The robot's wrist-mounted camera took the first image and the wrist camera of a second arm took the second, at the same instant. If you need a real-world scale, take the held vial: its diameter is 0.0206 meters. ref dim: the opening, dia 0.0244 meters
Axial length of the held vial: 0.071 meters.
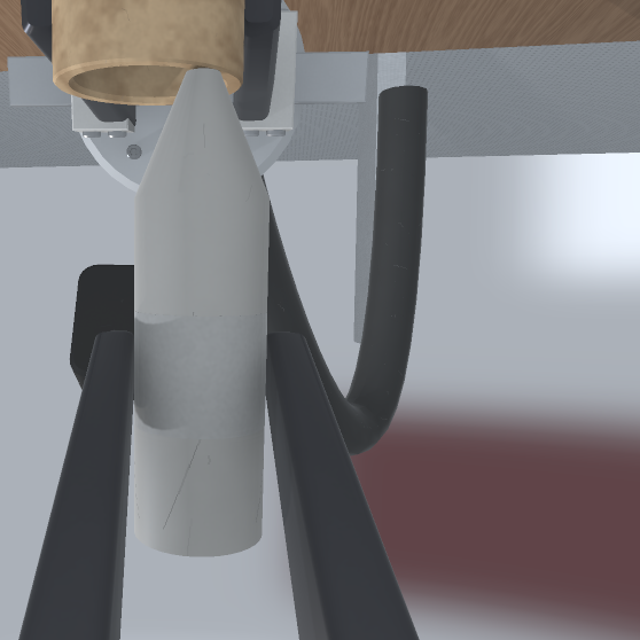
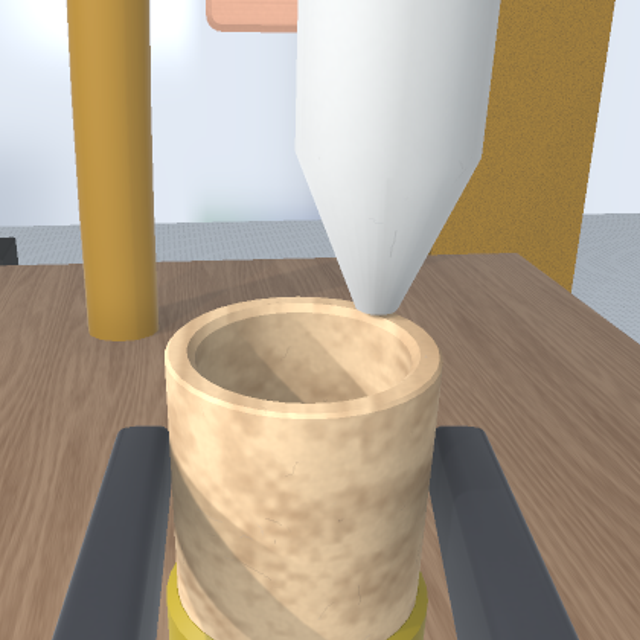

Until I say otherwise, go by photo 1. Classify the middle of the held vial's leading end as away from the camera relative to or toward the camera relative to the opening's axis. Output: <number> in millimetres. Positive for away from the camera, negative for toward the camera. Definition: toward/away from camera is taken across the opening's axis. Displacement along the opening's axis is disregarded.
-11.2

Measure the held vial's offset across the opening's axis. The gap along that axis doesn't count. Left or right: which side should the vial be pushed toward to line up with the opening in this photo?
left

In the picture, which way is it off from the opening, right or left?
right

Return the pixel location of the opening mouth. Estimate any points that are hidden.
[148, 86]

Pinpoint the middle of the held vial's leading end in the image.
[203, 72]

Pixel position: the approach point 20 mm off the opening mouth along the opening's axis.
[147, 209]

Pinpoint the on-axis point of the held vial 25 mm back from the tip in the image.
[201, 242]

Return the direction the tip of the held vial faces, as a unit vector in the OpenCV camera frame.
[0.01, -0.99, -0.12]

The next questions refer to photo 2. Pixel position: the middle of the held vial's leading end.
[376, 306]

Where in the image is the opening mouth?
[303, 348]

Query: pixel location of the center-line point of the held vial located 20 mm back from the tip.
[388, 137]

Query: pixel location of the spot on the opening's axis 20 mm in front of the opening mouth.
[308, 167]

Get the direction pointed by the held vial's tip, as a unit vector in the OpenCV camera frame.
[0.00, 0.85, 0.53]

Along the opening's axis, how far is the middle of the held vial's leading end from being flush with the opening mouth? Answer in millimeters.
0.6 mm

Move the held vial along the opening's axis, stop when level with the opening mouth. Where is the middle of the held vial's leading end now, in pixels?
[376, 311]

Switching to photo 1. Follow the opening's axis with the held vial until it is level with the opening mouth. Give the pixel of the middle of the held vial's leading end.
[203, 68]
